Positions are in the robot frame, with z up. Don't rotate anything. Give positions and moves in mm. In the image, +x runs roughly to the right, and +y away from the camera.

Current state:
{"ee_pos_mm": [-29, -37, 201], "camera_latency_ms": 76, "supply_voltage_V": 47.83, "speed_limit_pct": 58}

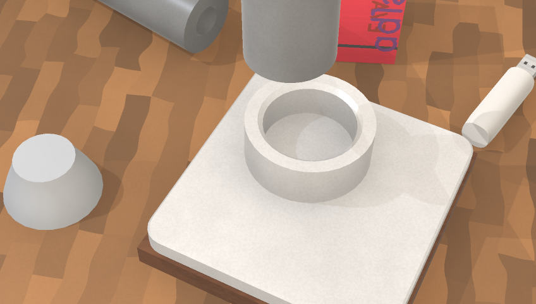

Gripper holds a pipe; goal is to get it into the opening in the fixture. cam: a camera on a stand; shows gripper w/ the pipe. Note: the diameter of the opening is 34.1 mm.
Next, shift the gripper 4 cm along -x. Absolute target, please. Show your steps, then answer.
Now at [-29, -37, 201]
Move by [-40, 0, 0]
x: -29 - 40 = -69
y: -37 + 0 = -37
z: 201 + 0 = 201
Answer: [-69, -37, 201]
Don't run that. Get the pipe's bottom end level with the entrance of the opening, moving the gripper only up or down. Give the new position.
[-29, -37, 164]
